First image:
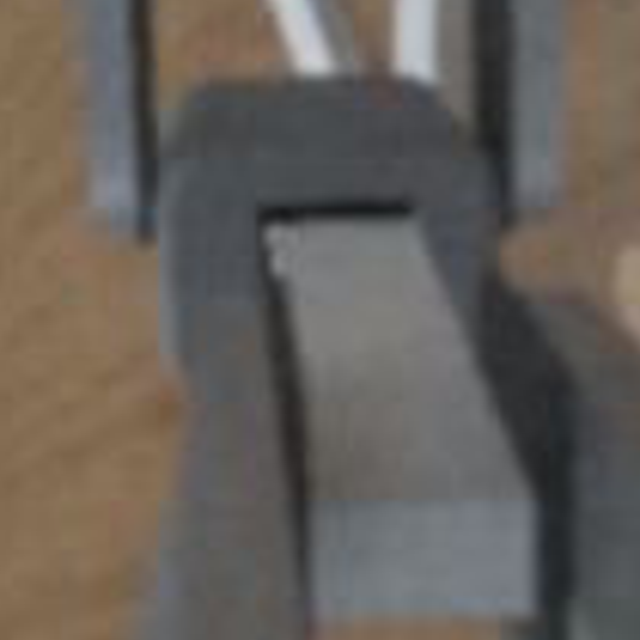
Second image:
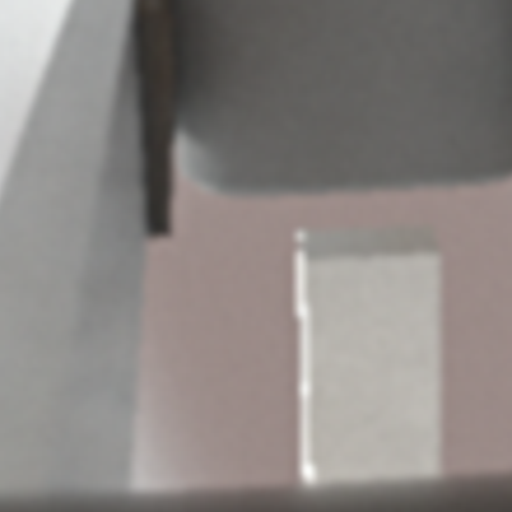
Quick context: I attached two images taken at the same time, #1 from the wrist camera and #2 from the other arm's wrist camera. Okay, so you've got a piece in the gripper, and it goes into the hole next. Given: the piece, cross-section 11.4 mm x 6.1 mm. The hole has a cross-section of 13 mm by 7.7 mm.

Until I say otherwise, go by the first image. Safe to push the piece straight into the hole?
Yes. It's lined up and straight, so guide it straight in.
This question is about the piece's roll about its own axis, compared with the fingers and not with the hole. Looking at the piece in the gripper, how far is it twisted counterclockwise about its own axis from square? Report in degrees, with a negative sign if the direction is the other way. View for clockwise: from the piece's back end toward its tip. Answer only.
0
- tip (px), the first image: [343, 259]
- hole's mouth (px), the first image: [338, 247]
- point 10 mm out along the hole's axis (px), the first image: [344, 271]
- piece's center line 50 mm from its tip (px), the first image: [386, 424]
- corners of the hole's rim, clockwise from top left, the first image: [259, 205], [414, 200], [415, 289], [262, 294]
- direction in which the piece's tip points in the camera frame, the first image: [0.01, -0.22, 0.98]
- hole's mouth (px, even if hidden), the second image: [365, 155]
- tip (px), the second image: [368, 242]
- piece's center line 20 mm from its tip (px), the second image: [371, 449]
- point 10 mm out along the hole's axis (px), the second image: [368, 265]
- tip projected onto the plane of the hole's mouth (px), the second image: [366, 157]
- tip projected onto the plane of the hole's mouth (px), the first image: [338, 241]
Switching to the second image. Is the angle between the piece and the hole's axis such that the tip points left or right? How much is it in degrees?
0 degrees
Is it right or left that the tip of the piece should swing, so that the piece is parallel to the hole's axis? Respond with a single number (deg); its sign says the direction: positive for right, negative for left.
0
